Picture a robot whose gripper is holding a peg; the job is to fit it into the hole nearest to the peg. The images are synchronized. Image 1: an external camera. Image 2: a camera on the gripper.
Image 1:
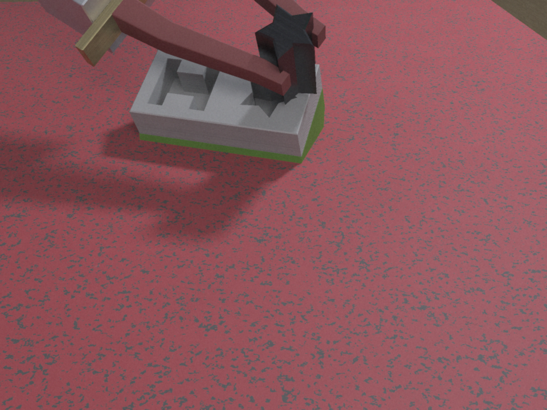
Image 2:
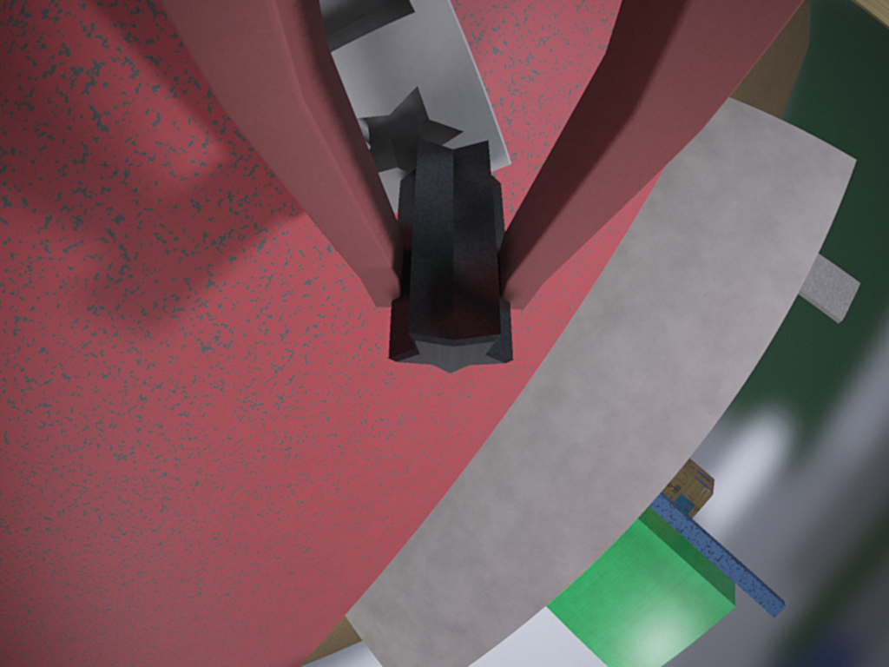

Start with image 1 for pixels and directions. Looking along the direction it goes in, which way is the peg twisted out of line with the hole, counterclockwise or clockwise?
It's twisted 21.4° clockwise out of line.
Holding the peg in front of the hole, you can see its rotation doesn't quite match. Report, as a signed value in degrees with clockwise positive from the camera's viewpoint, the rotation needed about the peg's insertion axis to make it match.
-21.4 degrees
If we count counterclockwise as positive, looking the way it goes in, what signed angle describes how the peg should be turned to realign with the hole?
21.4°
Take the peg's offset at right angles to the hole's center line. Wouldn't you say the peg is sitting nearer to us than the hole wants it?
No
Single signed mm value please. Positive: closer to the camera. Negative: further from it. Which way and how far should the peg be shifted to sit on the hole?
3
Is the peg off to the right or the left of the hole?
It's off to the right.
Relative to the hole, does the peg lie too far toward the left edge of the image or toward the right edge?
It lies too far toward the right edge.
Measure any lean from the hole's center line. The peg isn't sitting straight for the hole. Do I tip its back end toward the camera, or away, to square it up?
Away
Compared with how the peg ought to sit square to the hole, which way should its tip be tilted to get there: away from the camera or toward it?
Toward it
